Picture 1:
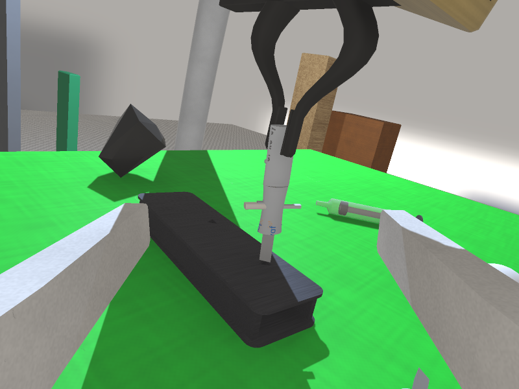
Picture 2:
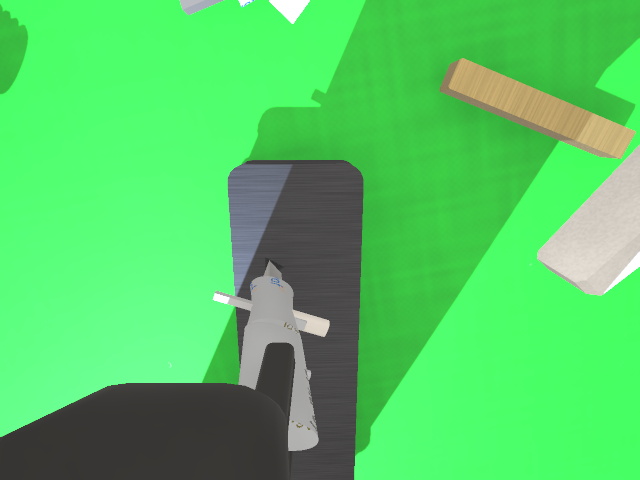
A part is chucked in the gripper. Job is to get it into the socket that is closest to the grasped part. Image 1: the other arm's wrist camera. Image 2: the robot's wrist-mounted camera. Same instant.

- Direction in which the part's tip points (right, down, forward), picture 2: [-0.13, -0.27, 0.95]
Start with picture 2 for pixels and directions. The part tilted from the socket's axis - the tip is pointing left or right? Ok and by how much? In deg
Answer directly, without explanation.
6° left
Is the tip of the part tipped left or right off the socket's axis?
Left
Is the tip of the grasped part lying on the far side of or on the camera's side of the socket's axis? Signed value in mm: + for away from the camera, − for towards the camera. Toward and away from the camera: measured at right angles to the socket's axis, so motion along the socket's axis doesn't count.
0.1
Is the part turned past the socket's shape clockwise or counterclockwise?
clockwise
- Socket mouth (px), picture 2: [271, 267]
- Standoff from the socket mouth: 1.8 mm
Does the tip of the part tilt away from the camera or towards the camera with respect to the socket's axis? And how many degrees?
2° away
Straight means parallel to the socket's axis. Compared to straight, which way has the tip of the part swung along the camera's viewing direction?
Away from the camera
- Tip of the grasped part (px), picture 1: [265, 259]
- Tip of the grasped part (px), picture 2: [271, 269]
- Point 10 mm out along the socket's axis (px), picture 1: [268, 245]
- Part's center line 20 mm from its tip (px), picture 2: [272, 295]
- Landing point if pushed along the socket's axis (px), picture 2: [271, 267]
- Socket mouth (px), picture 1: [264, 262]
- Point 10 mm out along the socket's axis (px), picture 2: [268, 278]
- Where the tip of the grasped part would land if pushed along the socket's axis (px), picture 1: [264, 262]
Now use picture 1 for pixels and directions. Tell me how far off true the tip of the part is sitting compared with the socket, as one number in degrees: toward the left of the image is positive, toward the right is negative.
-4°
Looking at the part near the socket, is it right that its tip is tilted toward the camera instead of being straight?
No
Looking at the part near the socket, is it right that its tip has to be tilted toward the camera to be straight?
Yes
